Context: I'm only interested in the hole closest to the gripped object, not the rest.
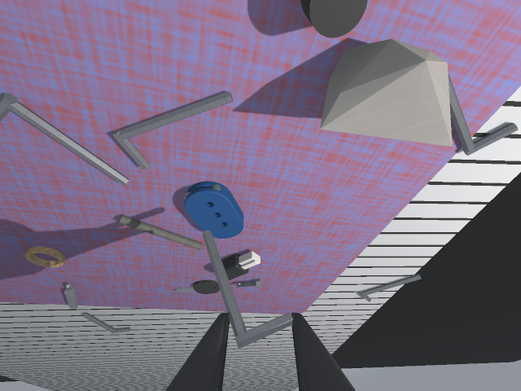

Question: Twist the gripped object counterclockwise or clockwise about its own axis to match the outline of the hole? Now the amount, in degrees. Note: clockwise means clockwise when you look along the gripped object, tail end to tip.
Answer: Hard to tell from this view: probably between 7° clockwise and 35° counterclockwise. I'd look again from closer, or from another side.
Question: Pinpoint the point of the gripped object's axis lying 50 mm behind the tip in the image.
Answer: (233, 310)
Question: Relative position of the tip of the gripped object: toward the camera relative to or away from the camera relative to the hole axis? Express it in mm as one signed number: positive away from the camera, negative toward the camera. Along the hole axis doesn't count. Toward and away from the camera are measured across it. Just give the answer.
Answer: -0.5
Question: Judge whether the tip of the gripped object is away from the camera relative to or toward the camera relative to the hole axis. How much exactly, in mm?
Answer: toward, 0.5 mm
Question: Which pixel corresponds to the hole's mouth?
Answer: (209, 204)
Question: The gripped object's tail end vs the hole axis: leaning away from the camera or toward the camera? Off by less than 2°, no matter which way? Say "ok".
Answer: toward
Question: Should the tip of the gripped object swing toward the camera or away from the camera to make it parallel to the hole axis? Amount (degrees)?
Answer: toward, 11°
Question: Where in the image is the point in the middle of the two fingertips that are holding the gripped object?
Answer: (260, 315)
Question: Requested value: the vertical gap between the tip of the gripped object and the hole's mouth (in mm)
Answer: 22.4 mm
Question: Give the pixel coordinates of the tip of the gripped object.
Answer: (206, 232)
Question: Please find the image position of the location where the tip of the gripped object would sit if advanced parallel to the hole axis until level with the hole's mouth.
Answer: (210, 204)
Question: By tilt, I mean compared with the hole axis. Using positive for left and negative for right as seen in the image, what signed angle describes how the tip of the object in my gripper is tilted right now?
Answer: 18°
